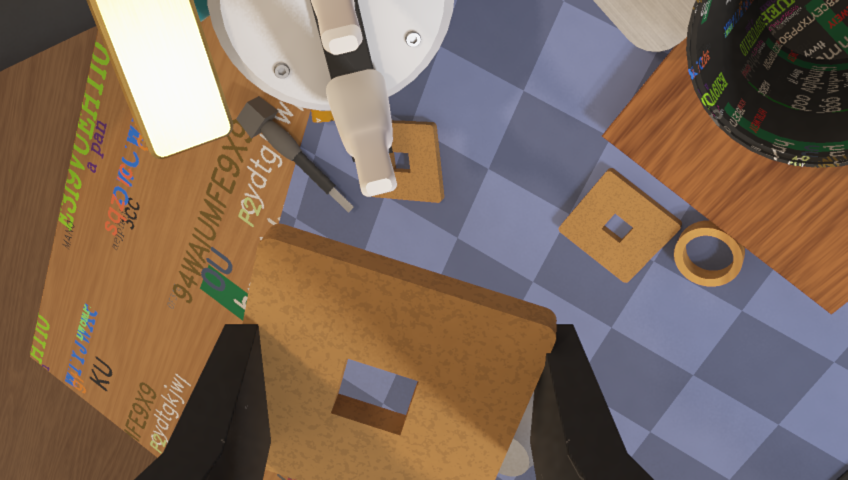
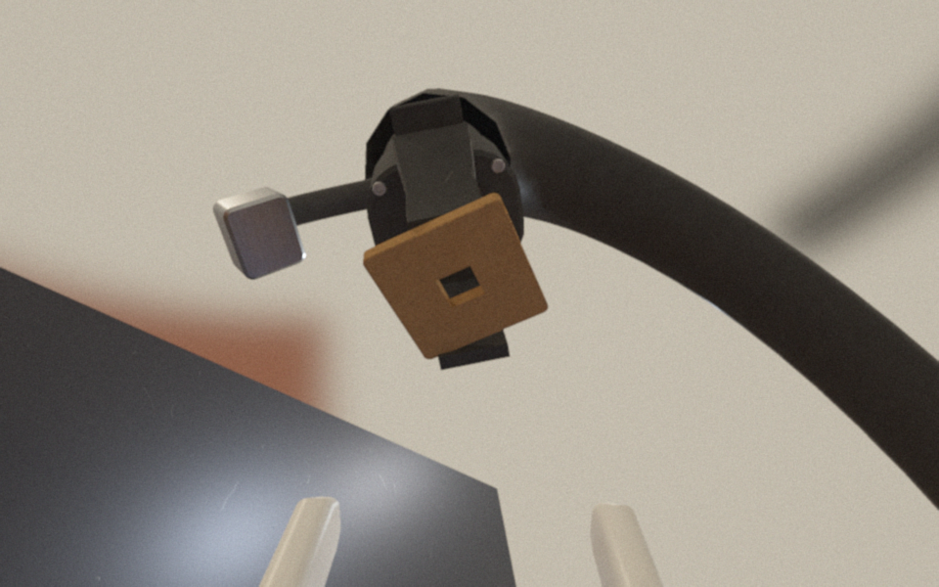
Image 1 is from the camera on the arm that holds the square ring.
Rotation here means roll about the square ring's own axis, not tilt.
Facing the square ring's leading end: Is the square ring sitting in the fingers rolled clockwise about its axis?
no
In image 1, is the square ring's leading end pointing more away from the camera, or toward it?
away
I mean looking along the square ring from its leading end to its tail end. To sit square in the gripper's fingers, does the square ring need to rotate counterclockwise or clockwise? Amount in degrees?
14.8° clockwise
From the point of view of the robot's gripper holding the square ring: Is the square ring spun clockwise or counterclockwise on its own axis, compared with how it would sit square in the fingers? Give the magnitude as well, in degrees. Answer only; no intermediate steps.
14.8° clockwise
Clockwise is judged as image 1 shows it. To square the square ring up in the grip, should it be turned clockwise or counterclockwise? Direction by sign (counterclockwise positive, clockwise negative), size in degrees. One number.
14.8
